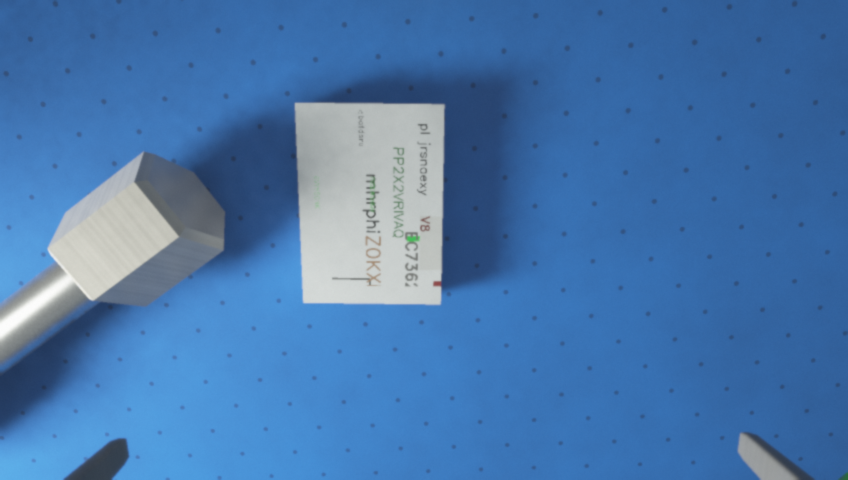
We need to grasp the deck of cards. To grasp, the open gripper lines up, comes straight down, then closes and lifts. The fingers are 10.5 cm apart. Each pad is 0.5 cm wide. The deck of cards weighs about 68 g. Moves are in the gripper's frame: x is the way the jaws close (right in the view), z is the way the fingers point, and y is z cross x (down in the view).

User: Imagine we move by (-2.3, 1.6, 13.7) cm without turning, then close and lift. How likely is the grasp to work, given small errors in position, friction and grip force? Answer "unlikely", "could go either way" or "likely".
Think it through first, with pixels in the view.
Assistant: Open fingertips: (262, 291) and (497, 288)
Their height above the table: 1.1 cm
Way in: clear.
The fingers overlap it by 0.6 cm from their tips.
Width at the pads: 5.9 cm
Once gripped, the pads press on it head-on.
Weight: about 68 g
Center of mass: (372, 204), 3.8 cm horizontally from the middle of where it's gripped
The pads can hold that.
Answer: likely
